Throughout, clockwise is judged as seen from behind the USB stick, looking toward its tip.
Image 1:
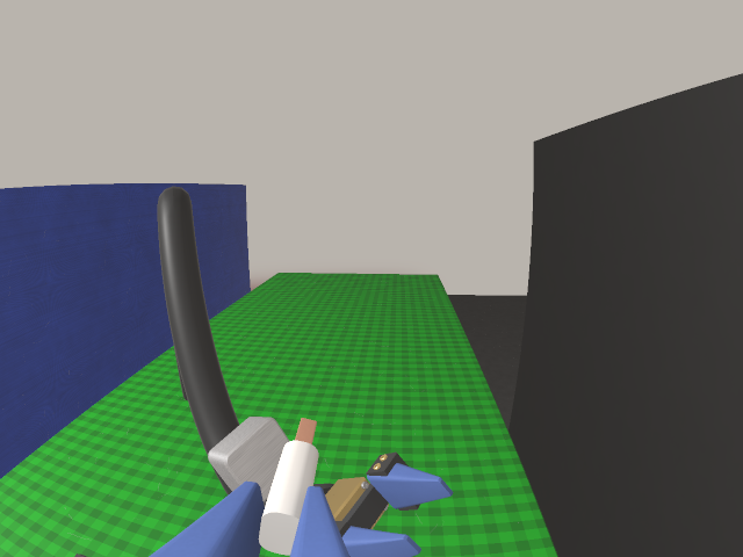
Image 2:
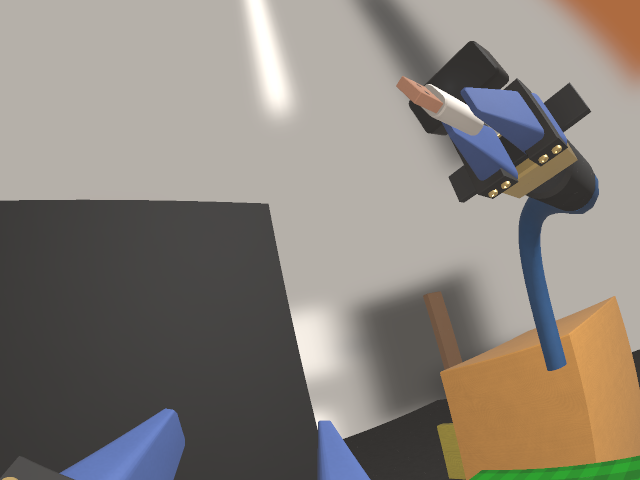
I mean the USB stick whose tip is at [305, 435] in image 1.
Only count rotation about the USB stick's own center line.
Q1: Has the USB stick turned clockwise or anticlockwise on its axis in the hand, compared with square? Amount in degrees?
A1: Clockwise, 14°

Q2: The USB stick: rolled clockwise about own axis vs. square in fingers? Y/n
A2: Yes
